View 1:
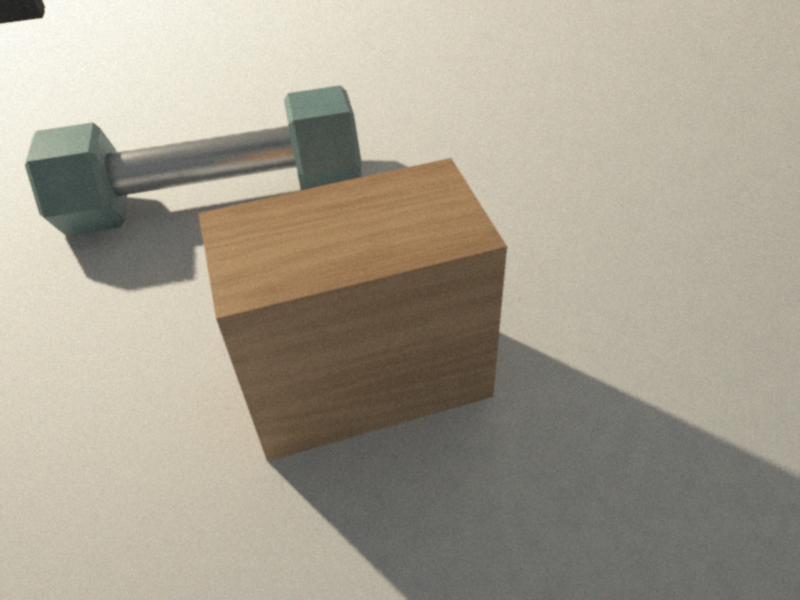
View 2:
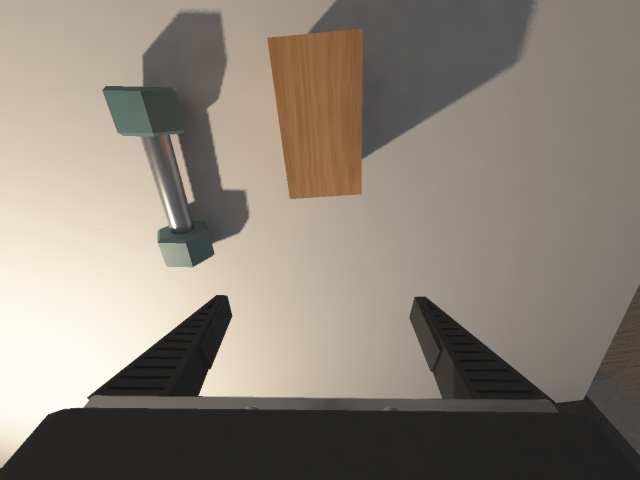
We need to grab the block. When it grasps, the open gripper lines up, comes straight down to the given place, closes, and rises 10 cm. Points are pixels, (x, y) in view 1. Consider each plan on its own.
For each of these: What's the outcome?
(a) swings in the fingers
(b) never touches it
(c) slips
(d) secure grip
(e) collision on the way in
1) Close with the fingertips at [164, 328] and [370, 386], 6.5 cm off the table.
c
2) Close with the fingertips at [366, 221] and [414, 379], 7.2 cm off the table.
e
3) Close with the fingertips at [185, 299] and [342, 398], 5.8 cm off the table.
c
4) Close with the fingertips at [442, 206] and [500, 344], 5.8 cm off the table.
d
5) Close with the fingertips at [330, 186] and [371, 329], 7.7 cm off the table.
d
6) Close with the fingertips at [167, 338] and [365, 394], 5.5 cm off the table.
c
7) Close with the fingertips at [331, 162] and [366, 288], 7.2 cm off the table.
e
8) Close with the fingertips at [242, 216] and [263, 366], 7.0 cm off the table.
d
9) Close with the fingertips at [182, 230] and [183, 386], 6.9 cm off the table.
b
